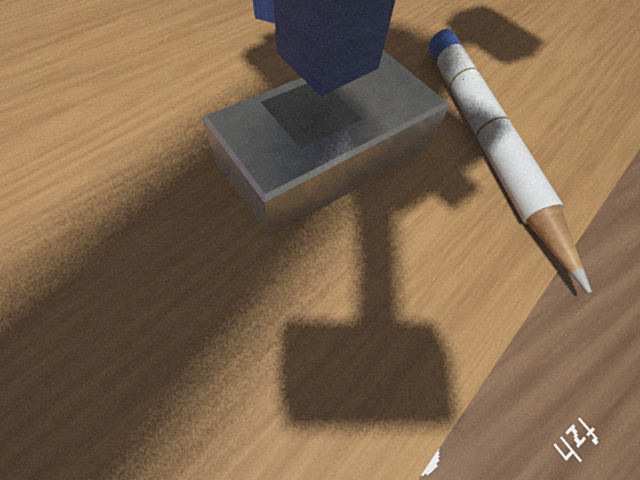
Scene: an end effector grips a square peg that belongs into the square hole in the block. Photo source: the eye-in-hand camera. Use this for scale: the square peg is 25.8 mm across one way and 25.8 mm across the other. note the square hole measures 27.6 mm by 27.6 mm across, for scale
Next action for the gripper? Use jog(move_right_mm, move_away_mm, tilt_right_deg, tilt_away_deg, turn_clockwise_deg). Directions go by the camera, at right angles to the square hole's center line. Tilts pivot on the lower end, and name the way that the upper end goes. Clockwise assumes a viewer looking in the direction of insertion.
jog(-4.7, -10.7, 0, 2, 2)
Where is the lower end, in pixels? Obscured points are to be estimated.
(327, 64)
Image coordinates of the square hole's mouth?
(311, 110)
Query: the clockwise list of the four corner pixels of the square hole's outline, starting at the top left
(260, 101), (319, 77), (362, 119), (301, 148)
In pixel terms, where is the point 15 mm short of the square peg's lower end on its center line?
(331, 19)
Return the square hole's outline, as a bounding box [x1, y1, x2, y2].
[260, 77, 362, 148]
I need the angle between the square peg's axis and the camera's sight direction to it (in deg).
55°
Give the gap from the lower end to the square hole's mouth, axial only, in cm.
1.17 cm
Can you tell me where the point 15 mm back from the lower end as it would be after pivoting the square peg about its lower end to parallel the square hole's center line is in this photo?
(331, 18)
